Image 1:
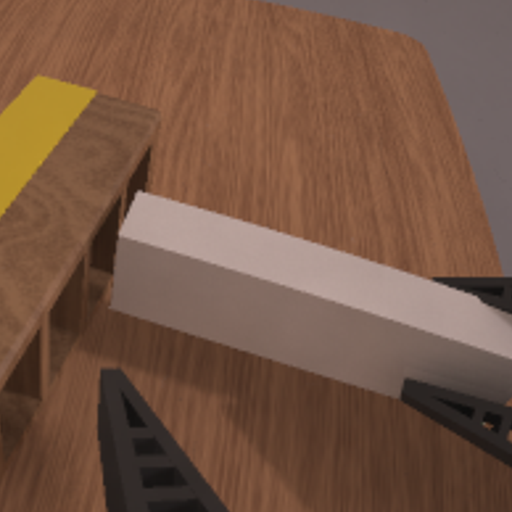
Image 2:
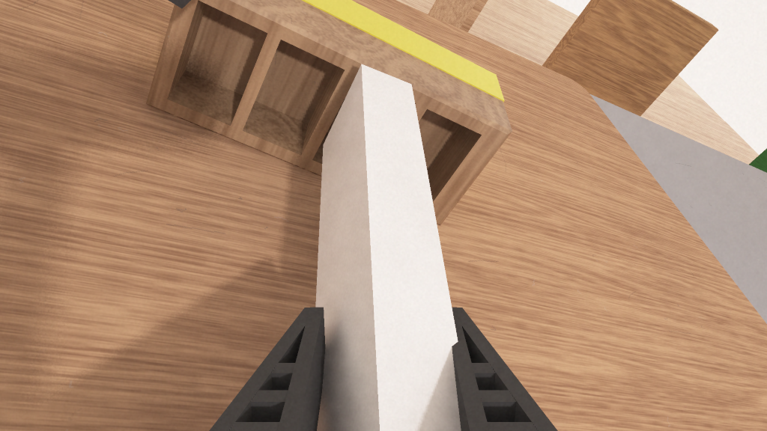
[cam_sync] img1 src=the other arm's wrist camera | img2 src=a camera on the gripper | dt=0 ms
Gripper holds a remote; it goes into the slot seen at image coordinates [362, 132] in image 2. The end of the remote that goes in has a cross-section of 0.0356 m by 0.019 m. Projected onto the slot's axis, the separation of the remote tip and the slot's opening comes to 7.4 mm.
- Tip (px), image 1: (123, 251)
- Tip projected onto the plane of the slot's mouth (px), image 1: (101, 243)
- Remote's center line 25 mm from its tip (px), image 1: (201, 275)
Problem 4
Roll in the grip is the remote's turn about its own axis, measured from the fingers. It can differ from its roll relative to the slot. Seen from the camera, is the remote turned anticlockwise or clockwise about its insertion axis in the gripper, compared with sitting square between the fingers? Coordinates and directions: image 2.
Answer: Clockwise
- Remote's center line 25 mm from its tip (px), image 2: (367, 155)
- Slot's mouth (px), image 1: (103, 259)
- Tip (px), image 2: (365, 115)
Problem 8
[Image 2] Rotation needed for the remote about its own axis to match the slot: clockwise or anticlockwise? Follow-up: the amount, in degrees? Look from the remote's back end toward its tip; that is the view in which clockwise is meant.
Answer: Clockwise, 2°
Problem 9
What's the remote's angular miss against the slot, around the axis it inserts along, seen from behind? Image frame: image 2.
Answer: 2 degrees counterclockwise
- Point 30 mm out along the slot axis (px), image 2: (359, 178)
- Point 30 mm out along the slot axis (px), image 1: (189, 291)
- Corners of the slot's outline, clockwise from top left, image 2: (356, 75), (415, 103), (366, 182), (312, 160)
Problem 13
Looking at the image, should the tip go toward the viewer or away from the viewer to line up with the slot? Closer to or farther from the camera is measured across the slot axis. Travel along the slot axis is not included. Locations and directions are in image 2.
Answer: Away
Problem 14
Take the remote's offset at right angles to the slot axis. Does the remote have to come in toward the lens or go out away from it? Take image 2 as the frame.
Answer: out
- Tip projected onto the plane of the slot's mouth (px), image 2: (366, 105)
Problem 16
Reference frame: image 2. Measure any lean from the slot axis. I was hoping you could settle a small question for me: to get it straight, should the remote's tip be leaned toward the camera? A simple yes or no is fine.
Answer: No
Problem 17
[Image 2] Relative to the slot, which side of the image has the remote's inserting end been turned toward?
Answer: Left
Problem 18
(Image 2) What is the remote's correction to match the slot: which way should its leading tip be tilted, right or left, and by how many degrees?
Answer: Right, 4 degrees
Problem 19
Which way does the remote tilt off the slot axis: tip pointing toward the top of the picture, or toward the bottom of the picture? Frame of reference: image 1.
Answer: Down
